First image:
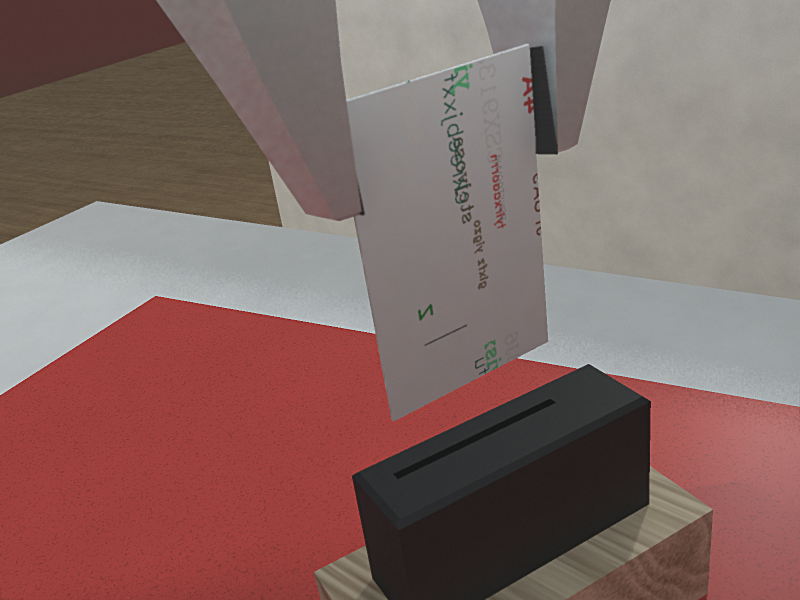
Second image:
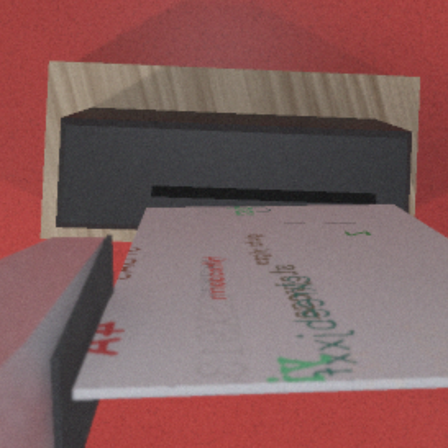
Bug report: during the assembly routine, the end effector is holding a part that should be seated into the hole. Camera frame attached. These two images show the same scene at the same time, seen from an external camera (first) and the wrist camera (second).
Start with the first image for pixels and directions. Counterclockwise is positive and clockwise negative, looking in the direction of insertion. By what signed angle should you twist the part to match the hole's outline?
-2°
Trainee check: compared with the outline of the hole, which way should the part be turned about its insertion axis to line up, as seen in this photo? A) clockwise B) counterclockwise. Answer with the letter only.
A
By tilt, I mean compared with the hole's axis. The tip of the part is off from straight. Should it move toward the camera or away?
toward
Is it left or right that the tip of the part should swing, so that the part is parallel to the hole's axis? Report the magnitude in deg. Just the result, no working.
1 degree left
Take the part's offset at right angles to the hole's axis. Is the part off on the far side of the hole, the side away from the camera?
No
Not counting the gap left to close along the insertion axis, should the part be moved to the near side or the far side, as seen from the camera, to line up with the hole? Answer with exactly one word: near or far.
far
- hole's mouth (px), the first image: [477, 436]
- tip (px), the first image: [473, 379]
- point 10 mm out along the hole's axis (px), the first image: [475, 408]
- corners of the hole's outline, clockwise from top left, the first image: [392, 473], [550, 398], [556, 402], [397, 479]
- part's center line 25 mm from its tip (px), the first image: [464, 302]
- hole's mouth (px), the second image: [264, 195]
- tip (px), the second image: [271, 207]
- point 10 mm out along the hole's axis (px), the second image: [267, 203]
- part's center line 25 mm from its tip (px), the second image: [286, 233]
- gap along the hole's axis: 20.7 mm
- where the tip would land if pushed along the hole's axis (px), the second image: [265, 190]
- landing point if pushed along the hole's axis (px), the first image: [480, 438]
